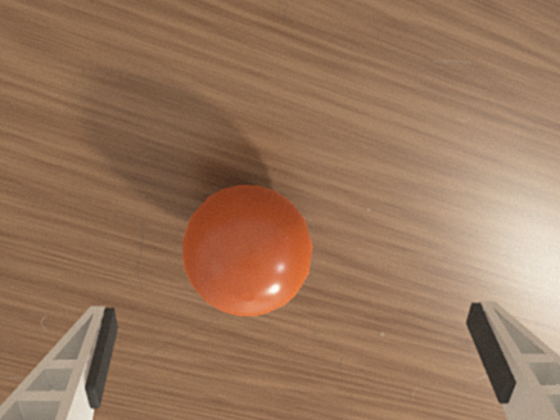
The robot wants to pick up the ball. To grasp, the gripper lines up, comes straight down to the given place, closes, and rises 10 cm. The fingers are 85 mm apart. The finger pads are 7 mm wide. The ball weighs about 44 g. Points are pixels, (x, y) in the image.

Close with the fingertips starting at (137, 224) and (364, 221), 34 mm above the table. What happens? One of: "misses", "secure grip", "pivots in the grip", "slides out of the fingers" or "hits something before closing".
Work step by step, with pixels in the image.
Way in: clear.
The fingers overlap it by 11 mm from their tips.
They meet a corner or a slope.
That's too steep for friction to hold.
Answer: slides out of the fingers
